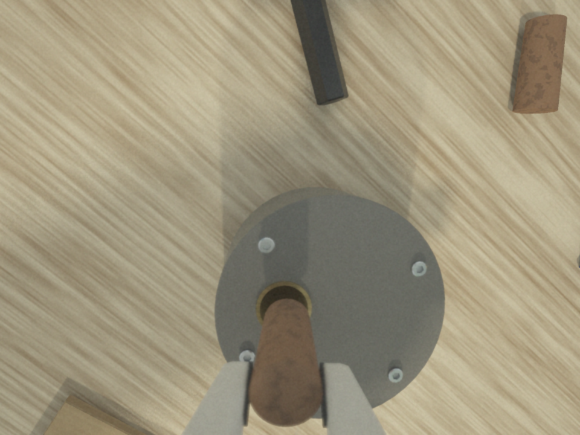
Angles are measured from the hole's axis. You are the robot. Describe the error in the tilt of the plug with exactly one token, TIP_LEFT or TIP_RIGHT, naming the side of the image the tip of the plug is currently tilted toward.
TIP_RIGHT

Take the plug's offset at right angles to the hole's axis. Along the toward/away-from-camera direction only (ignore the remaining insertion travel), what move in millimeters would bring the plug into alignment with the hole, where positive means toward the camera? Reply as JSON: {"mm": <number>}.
{"mm": 1.3}

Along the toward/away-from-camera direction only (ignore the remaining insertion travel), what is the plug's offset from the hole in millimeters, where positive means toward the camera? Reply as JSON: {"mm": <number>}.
{"mm": -1.3}

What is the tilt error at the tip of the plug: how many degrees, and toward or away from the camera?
2° toward the camera
